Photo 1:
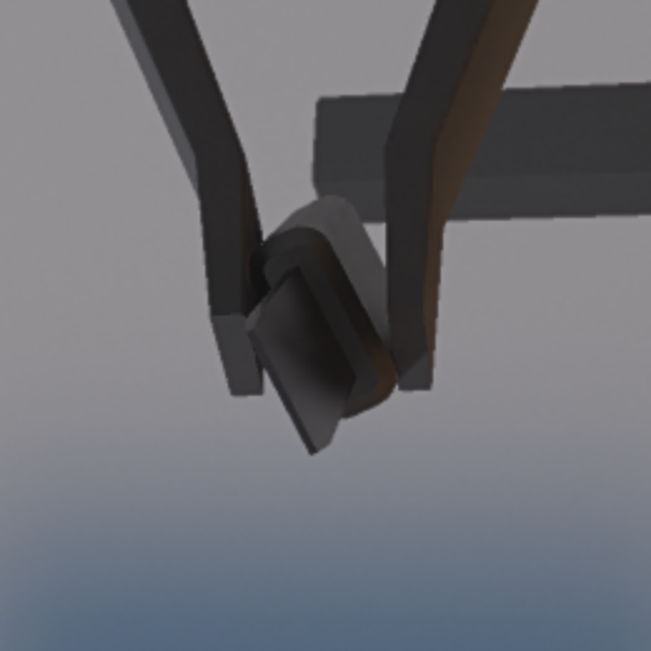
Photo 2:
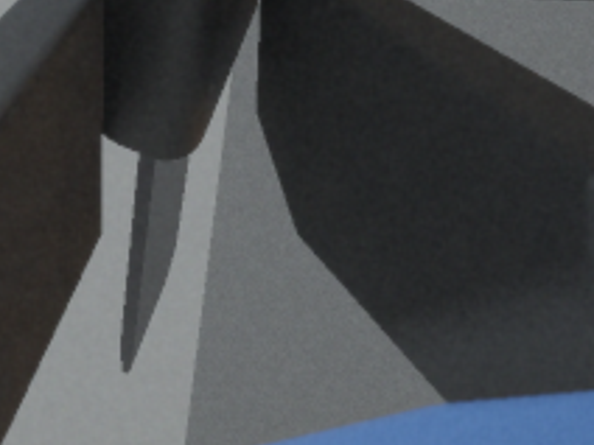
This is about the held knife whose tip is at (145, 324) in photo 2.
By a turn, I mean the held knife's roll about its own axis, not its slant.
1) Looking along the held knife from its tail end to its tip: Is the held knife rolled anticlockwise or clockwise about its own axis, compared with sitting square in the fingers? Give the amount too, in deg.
25° clockwise
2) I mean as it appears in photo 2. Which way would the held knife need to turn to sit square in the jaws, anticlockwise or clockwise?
anticlockwise
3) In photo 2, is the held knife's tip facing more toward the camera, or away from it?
away
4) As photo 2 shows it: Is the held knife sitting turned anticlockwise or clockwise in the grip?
clockwise
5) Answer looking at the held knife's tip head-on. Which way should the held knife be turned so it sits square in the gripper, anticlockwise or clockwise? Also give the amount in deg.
25° clockwise
